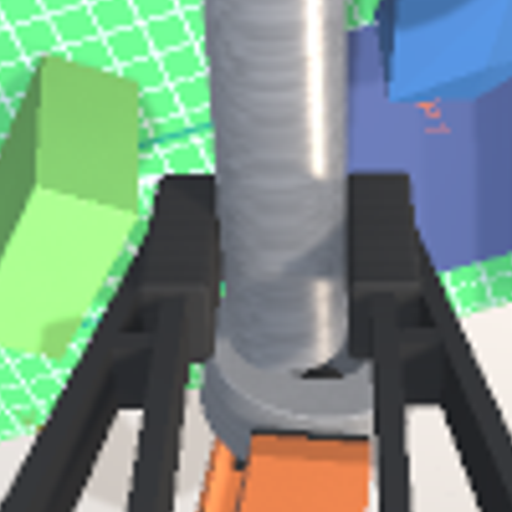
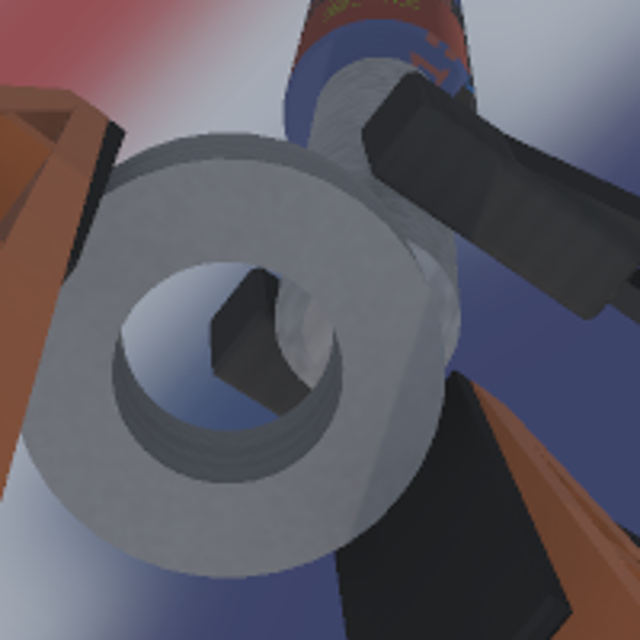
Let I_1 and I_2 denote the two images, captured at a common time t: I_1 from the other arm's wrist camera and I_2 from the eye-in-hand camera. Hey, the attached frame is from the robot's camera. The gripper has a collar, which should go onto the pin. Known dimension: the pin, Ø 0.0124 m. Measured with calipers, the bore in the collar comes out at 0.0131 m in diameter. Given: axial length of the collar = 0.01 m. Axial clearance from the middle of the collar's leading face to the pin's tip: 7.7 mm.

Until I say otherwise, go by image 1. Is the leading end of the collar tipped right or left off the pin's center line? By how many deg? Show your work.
Leading end at (315, 338)
10 mm back along its center line: (305, 398)
If it were straight, that would be at (317, 398)
The difference has a component of 11.8 px left
At about 8.53 px/mm, that's 11.8 / 8.53 = 1.4 mm
Its tail end leans asin(1.4 / 10) = 8° that way, so its leading end points right
=> 8 degrees right
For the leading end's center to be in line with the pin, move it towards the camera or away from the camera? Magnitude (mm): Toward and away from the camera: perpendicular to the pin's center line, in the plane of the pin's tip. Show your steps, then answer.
Image 1: leading end at (315, 338), pin at (288, 342)
Image 2: leading end at (227, 329), pin at (366, 330)
Let g be the gap along the axis, d the offset away from image 1's camera, and s the offset to the right in image 1
s ≈ 3.1 mm
In image 1 it looks -0.4 mm out along the axis: 0.71 g - 0.71 d + 0.01 s = -0.4
In image 2 it looks -8.5 mm across the axis (right is positive): -0.81 d - 0.58 s = -8.5
Solving: g = 7.7 mm, d = 8.3 mm
=> 8.3 mm towards
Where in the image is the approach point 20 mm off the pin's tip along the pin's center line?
(293, 467)
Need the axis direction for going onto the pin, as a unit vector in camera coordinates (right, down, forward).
[-0.02, -0.77, -0.64]
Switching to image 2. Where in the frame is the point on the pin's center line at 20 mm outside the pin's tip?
(358, 456)
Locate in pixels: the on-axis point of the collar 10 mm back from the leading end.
(227, 374)
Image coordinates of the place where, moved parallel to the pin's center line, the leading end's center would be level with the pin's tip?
(238, 288)
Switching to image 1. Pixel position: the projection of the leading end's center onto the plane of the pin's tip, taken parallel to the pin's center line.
(314, 287)
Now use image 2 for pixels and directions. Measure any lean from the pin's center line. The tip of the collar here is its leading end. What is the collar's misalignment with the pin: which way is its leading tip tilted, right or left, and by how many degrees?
Left, 4 degrees
